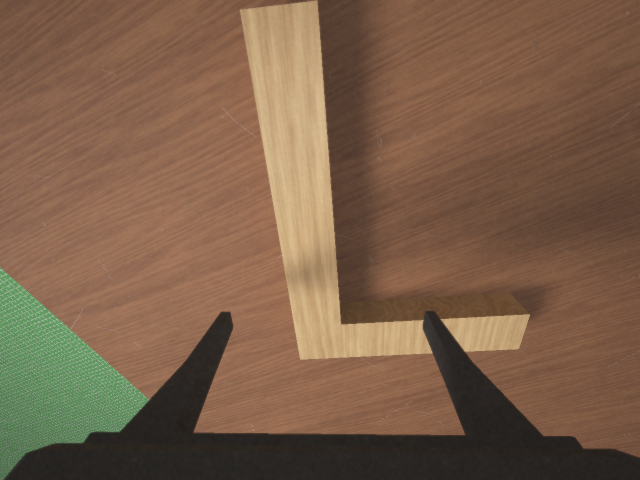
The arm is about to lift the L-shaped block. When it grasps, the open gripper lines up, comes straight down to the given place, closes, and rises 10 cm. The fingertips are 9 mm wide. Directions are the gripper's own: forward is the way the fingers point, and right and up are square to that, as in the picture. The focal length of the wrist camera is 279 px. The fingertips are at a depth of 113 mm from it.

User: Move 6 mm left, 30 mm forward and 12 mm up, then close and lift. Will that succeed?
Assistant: Yes.

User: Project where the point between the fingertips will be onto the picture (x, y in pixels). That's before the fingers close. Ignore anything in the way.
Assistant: [313, 256]

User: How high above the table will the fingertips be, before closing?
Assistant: 6 mm
